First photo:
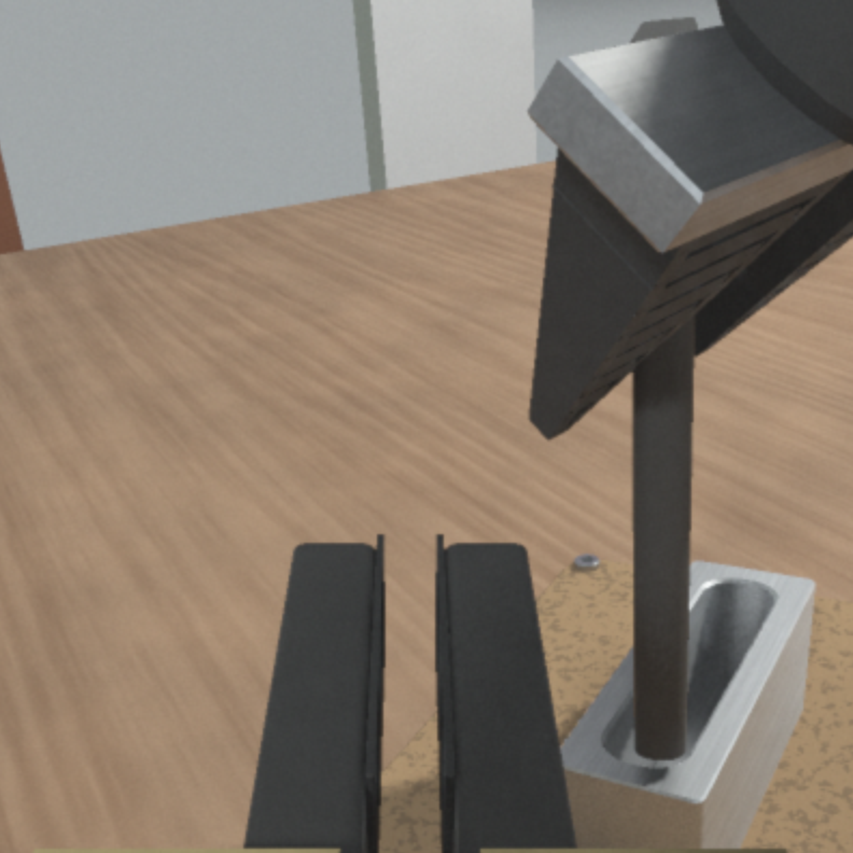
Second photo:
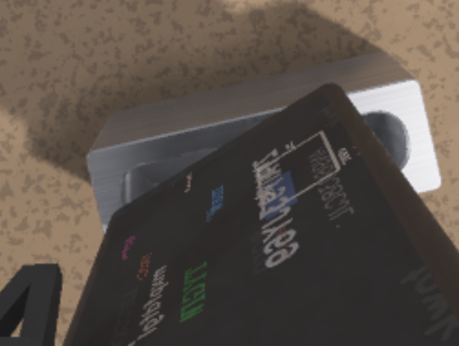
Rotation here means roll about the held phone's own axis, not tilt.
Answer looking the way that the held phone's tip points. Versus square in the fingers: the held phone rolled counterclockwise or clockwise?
Counterclockwise
